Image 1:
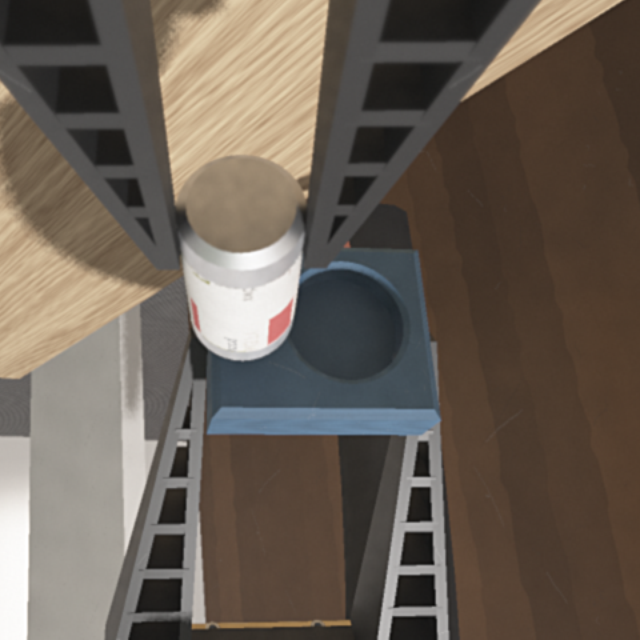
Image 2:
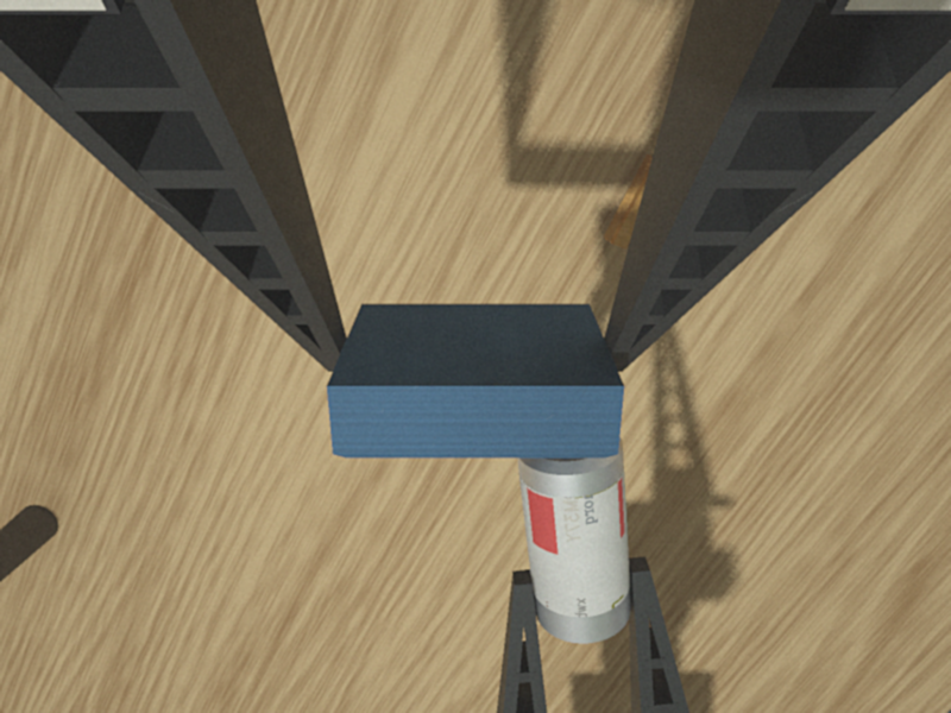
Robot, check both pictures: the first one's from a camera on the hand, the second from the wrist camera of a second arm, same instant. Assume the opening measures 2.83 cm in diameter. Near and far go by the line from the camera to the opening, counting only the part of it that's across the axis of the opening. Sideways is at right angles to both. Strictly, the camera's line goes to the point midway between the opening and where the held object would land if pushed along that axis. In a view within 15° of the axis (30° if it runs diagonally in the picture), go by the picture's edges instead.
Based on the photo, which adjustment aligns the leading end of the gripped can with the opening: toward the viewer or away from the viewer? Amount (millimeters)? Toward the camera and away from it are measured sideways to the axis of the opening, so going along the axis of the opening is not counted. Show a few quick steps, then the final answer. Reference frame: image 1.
Image 1: leading end at [242, 314], opening at [346, 320]
Image 2: leading end at [568, 437], opening at [448, 405]
Let g be the gap along the axis, d the offset away from image 1's camera, and s the offset to the right in image 1
s ≈ -22.2 mm
In image 1 it looks -11.6 mm out along the axis: 0.43 g + 0.89 d + 0.12 s = -11.6
In image 2 it looks 7.3 mm out along the axis: 0.89 g - 0.42 d + 0.19 s = 7.3
Solving: g = 6.7 mm, d = -13.3 mm
=> 13.3 mm away
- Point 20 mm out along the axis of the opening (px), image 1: [368, 286]
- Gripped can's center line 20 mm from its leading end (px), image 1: [241, 277]
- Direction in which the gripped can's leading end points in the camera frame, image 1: [0.01, 0.46, 0.89]
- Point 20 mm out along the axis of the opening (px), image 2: [449, 484]
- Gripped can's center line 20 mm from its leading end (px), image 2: [574, 513]
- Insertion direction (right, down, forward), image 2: [0.00, -0.92, -0.40]
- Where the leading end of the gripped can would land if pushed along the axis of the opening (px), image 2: [570, 409]
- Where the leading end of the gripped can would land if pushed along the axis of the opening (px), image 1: [238, 325]
